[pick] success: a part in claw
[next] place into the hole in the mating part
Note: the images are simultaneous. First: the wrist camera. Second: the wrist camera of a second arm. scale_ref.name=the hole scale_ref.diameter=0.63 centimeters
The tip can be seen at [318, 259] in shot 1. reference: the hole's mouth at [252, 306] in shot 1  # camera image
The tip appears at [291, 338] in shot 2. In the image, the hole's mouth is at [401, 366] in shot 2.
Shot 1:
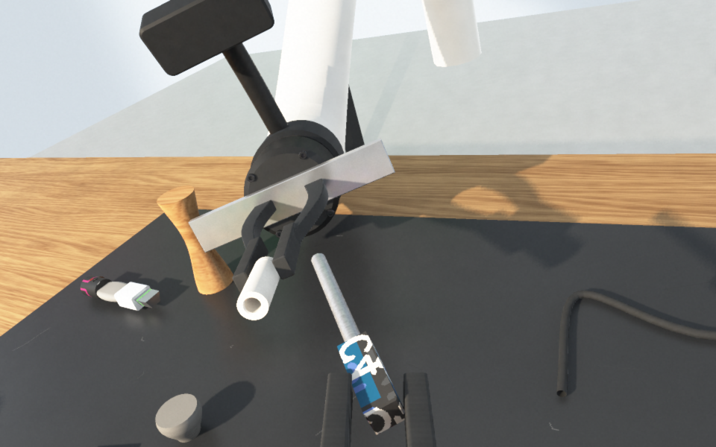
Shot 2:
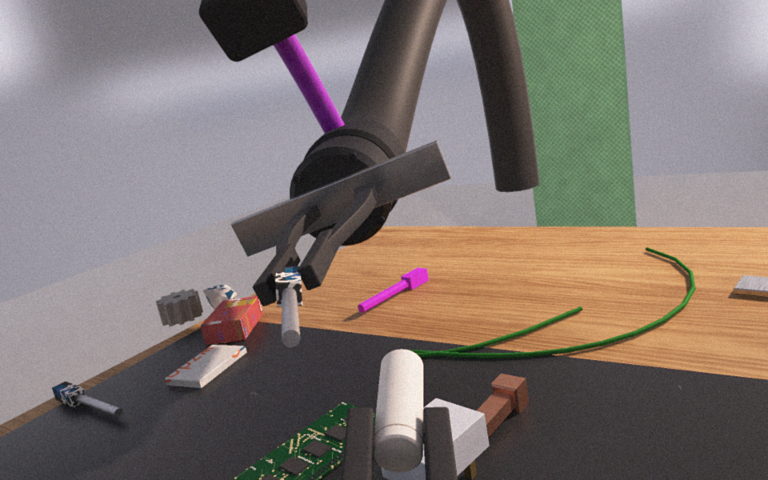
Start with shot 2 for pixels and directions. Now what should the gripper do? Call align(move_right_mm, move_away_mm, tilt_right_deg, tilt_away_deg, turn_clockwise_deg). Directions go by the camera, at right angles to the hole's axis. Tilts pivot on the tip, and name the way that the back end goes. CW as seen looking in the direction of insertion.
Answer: align(31.3, 1.7, 10, -18, 0)
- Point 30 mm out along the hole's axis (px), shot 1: [233, 352]
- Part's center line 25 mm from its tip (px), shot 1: [336, 301]
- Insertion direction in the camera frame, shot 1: [0.03, -0.35, 0.94]
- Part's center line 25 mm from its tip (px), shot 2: [289, 312]
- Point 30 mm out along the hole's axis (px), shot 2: [404, 308]
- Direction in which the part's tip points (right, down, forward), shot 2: [0.16, 0.17, -0.97]
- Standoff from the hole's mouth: 1 mm
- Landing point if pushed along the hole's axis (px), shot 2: [290, 340]
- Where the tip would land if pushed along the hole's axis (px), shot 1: [318, 258]

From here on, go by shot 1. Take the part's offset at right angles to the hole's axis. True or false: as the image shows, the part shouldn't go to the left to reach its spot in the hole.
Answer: False

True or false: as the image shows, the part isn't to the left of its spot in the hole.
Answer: True
